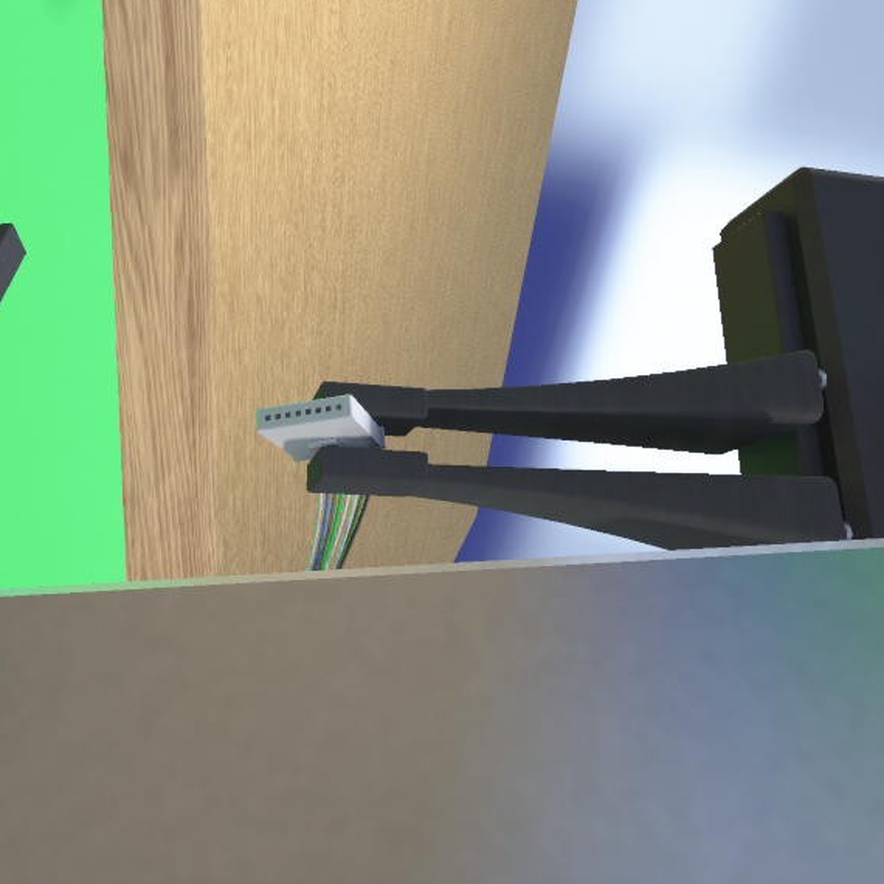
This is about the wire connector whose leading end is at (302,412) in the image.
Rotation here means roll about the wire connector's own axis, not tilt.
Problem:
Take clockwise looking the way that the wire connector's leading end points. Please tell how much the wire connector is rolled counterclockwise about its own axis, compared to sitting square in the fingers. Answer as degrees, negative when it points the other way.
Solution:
-6
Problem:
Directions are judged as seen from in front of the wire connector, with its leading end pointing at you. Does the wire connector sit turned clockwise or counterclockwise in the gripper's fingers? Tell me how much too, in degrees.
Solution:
counterclockwise, 6 deg
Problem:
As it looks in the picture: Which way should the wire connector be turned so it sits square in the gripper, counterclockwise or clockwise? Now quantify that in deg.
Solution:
clockwise, 6 deg
